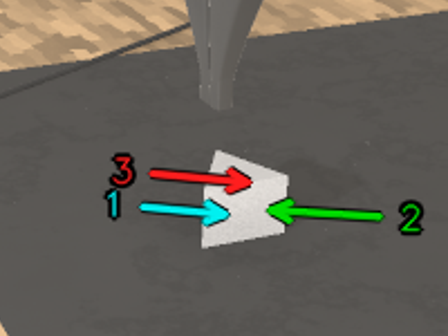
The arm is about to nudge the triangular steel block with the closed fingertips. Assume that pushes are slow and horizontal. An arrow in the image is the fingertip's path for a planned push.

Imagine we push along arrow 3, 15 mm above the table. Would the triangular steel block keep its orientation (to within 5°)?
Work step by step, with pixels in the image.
The push goes from [152, 173] to [247, 182].
In the image, it goes mostly right.
The center of mass is at [234, 200].
The push's line passes above the center of mass.
Pushing right, above the center of mass, turns it clockwise.
Answer: No.
